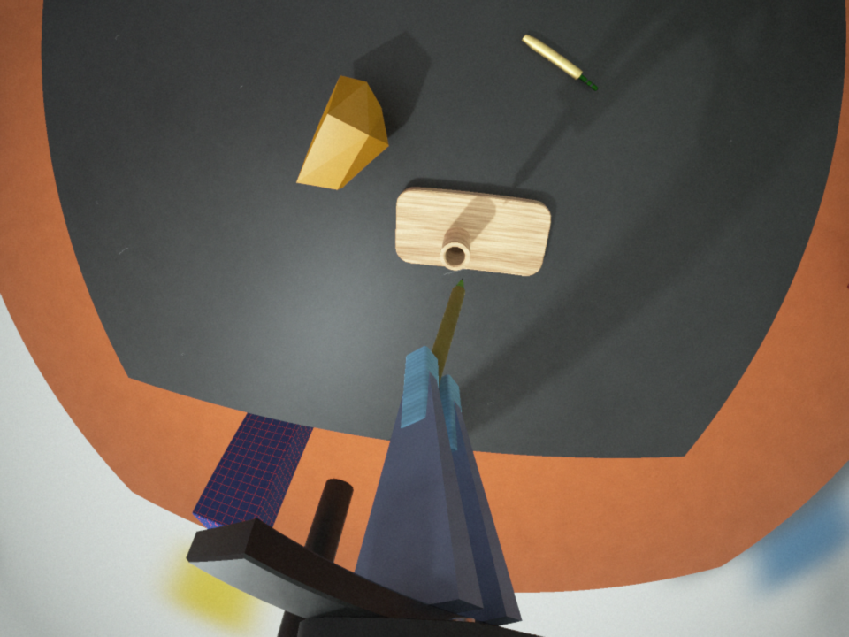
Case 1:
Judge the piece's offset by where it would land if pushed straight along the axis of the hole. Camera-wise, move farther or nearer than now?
Nearer
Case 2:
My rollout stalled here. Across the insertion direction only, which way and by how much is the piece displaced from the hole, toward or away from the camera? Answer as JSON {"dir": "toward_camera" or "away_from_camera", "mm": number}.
{"dir": "away_from_camera", "mm": 7}
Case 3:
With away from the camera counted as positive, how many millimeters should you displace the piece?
-7 mm
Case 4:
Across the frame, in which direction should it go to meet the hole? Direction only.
left
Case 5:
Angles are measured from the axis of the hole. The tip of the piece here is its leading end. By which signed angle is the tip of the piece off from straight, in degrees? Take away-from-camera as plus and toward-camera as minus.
-4°
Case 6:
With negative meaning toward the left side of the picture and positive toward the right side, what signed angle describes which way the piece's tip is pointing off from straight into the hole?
+6°
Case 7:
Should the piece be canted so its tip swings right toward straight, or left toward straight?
Left
